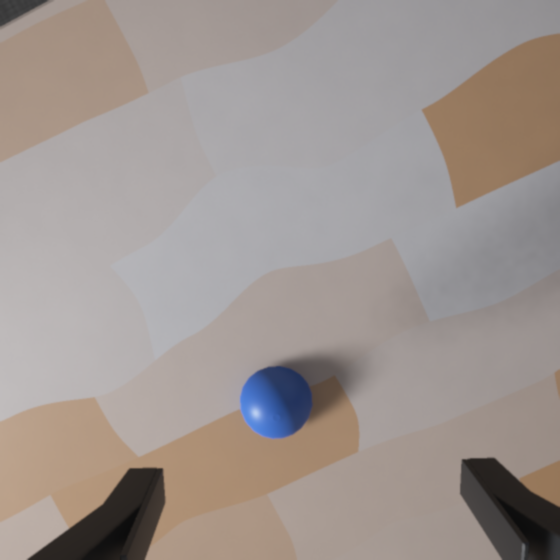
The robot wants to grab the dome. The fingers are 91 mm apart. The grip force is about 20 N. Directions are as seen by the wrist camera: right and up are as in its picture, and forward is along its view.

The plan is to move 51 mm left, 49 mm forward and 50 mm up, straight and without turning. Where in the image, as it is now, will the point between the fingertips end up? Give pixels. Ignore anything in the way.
(183, 308)

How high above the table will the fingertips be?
-6 mm

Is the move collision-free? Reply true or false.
false
